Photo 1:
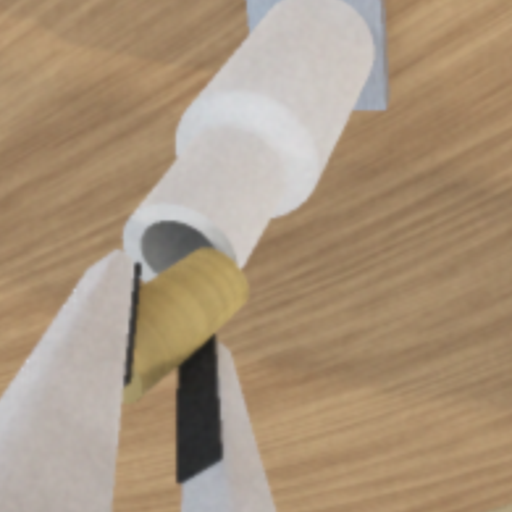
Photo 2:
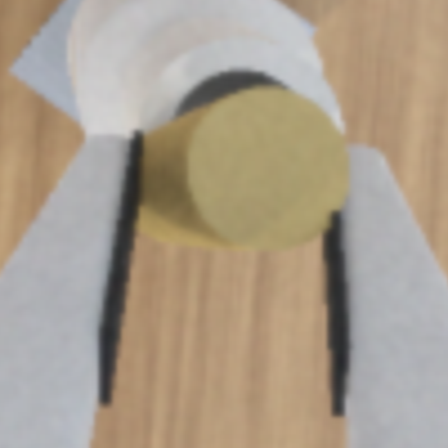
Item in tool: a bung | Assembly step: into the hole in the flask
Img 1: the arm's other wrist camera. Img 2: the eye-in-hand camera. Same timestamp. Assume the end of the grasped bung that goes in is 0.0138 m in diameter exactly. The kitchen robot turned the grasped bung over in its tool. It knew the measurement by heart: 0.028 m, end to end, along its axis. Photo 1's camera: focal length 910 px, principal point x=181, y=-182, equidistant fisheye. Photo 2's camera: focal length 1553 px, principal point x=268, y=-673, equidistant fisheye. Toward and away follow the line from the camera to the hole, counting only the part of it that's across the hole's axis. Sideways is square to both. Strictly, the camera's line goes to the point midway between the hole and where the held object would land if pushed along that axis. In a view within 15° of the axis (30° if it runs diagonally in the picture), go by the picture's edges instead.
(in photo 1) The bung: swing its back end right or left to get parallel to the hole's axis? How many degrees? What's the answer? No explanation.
right, 15.4°
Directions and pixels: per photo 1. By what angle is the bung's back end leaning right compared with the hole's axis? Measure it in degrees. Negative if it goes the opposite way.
-15.4
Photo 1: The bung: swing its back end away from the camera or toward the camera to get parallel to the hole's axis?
toward
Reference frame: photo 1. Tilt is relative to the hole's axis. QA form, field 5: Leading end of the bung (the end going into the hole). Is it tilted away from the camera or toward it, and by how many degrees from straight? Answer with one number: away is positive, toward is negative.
-7.8°
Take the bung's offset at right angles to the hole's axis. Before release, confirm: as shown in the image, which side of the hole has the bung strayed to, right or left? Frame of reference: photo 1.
Right
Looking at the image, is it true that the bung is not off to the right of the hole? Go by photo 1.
No
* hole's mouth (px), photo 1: x=178, y=254
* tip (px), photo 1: x=218, y=278
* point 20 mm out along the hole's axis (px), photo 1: x=129, y=324
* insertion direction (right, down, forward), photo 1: [0.38, -0.17, 0.91]
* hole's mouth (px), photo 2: x=240, y=136
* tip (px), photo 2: x=177, y=184
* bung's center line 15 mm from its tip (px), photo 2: x=223, y=176
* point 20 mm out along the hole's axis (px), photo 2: x=270, y=169
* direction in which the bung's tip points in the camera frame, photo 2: [-0.34, 0.54, 0.77]
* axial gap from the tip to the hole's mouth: 2 mm
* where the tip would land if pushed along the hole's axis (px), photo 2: x=175, y=180
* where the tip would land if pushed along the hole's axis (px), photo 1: x=222, y=272
